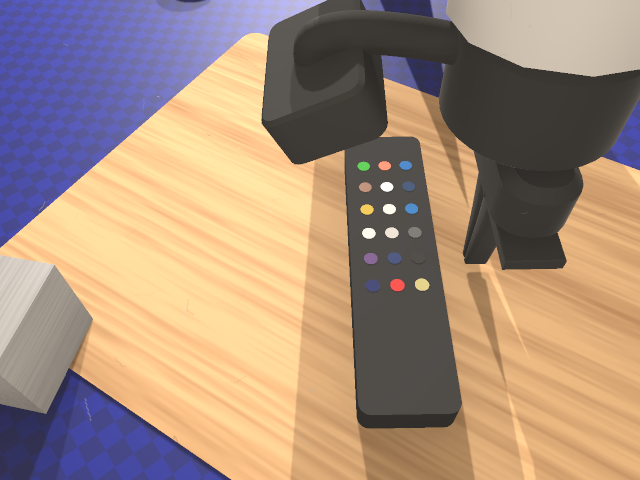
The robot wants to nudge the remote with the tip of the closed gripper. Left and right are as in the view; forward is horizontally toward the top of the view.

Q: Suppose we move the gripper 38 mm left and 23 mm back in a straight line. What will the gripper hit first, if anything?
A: The remote
